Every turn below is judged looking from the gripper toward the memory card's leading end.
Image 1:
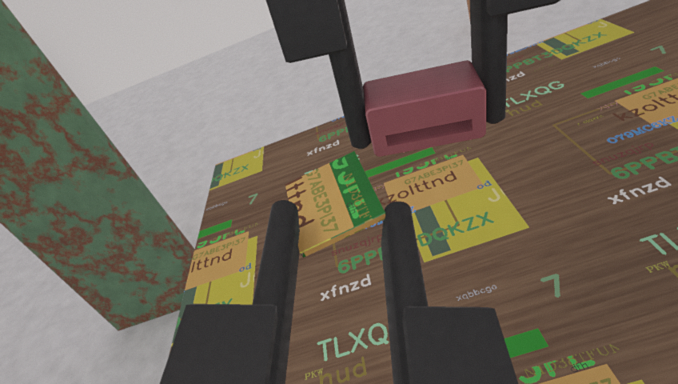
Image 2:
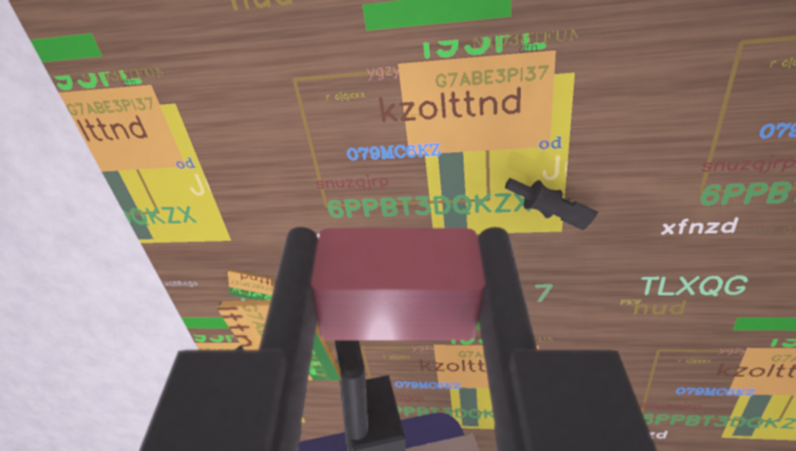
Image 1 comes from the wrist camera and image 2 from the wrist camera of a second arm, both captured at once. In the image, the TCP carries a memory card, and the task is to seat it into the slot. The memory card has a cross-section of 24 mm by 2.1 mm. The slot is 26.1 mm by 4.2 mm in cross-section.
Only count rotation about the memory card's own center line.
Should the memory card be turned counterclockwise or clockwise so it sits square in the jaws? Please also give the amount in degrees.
Clockwise, 23°
